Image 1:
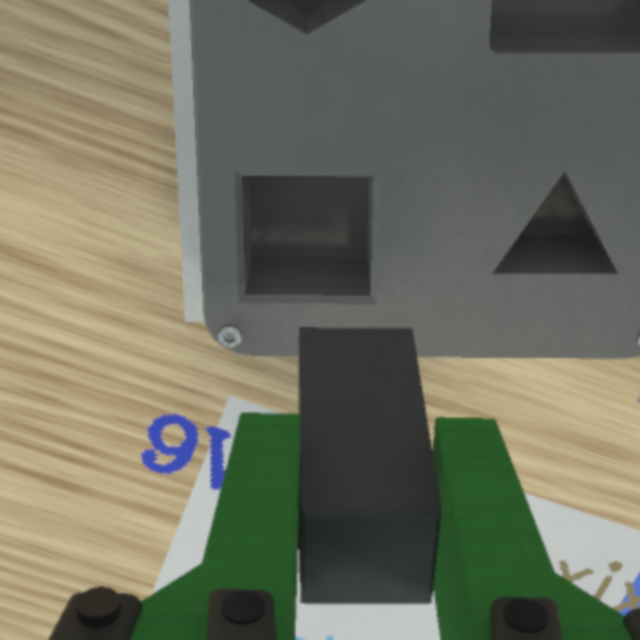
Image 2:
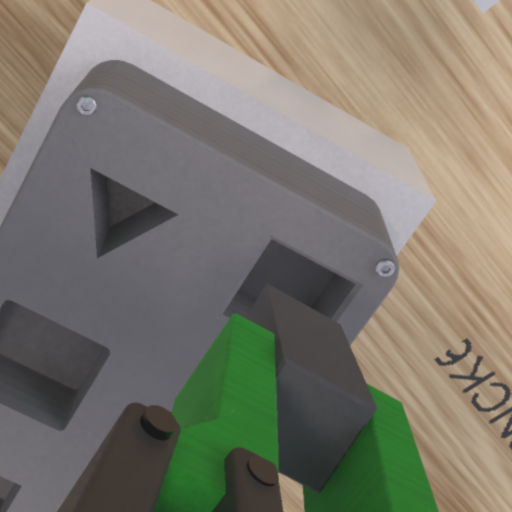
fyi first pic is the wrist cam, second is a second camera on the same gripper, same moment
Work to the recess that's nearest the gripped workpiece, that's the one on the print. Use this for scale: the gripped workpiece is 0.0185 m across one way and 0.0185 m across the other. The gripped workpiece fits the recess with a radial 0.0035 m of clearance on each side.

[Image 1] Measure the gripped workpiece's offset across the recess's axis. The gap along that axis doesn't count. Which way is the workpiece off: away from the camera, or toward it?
away

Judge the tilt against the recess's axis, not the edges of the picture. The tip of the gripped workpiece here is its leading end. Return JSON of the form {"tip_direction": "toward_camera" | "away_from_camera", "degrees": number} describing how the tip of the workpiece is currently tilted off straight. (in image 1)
{"tip_direction": "toward_camera", "degrees": 10}

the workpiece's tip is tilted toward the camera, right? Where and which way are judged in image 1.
yes

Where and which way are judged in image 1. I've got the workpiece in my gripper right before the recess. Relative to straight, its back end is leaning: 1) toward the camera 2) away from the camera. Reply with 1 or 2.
2

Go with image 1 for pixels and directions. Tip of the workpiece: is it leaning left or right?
Left.

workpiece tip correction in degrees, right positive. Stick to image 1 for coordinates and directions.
2

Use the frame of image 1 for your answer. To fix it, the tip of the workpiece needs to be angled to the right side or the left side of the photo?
It needs to be angled to the right side.

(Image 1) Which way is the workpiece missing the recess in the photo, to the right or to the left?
It's missing it to the right.
